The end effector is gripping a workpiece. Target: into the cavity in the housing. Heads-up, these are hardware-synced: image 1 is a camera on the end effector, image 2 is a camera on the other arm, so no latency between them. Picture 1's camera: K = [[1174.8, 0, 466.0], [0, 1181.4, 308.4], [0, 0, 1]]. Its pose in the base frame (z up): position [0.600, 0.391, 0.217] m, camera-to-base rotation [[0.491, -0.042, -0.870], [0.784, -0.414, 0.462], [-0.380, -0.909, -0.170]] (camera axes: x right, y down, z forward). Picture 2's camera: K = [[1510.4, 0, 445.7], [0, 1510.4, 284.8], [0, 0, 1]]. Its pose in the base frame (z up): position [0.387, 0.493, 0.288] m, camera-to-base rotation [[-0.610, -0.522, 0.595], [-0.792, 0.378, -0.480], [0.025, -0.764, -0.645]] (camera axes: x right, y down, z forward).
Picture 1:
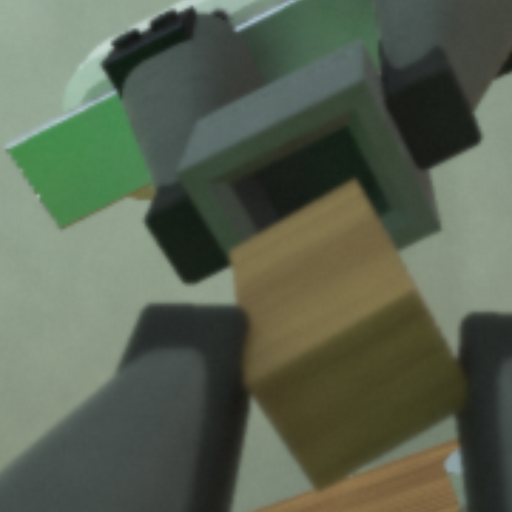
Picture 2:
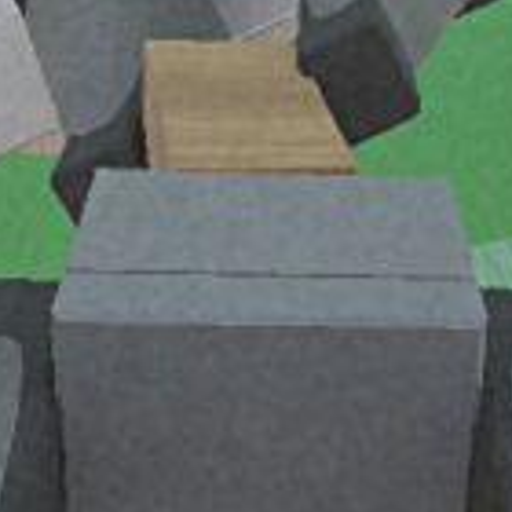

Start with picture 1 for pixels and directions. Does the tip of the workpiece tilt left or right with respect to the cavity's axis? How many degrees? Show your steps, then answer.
Tip at [319, 258]
30 mm back along its center line: [354, 361]
If it were straight, that would be at [312, 386]
The difference has a component of 39.9 px right
At about 11.36 px/mm, that's 39.9 / 11.36 = 3.5 mm
Its rear end leans asin(3.5 / 30) = 7° that way, so its tip points left
Answer: 7° left
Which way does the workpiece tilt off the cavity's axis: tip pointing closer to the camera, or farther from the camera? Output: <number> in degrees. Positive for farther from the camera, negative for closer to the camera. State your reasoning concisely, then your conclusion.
Tip at [319, 258]
30 mm back along its center line: [354, 361]
If it were straight, that would be at [312, 386]
The difference has a component of 26.0 px closer to the camera
At about 10.08 px/mm, that's 26.0 / 10.08 = 2.6 mm
Its rear end leans asin(2.6 / 30) = 5° that way, so its tip points farther from the camera
Answer: 5
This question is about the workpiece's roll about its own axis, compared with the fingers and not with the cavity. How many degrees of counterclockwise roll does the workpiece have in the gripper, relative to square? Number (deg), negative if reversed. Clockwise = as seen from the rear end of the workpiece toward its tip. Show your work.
Across its tip, its midline runs from [257, 293] to [380, 223]
Square in the fingers, that would run from [247, 259] to [389, 257]
So it's rolled about 31° counterclockwise
Answer: 31
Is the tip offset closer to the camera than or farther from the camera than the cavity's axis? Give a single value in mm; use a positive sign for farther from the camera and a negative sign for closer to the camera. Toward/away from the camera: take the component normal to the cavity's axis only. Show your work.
Picture 1: tip at [319, 258], cavity at [311, 202]
Picture 2: tip at [264, 230], cavity at [273, 306]
Let g be the gap along the axis, d the offset away from picture 1's camera, and s the offset to the right in picture 1
s ≈ 1.3 mm
In picture 1 it looks 6.1 mm out along the axis: 0.33 g + 0.94 d - 0.01 s = 6.1
In picture 2 it looks 6.6 mm out along the axis: 0.44 g - 0.76 d - 0.48 s = 6.6
Solving: g = 17.2 mm, d = 0.5 mm
Answer: 0.5
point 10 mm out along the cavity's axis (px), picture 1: [309, 230]
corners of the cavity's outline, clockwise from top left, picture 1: [227, 188], [347, 129], [393, 215], [277, 272]
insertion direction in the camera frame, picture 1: [-0.09, -0.42, 0.90]
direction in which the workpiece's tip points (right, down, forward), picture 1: [-0.22, -0.34, 0.91]
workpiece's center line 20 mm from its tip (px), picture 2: [237, 149]
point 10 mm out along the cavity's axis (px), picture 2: [274, 253]
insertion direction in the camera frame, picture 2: [0.09, 0.42, -0.90]
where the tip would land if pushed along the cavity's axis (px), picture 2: [261, 318]
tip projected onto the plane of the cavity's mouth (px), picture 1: [322, 206]
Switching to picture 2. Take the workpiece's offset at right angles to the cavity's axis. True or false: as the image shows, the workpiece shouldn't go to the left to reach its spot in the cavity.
True
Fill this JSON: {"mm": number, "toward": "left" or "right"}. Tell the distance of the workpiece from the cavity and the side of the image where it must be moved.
{"mm": 0.9, "toward": "right"}
